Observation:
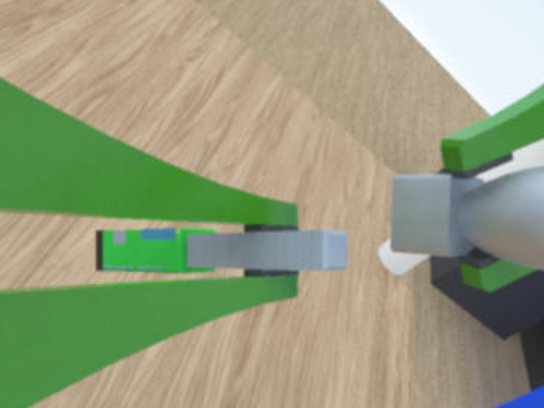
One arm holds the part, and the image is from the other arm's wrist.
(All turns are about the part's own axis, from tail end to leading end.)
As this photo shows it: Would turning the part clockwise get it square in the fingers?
No
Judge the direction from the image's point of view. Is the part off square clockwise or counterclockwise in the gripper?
Clockwise
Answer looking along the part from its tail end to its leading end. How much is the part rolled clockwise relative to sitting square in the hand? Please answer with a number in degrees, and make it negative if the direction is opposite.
23
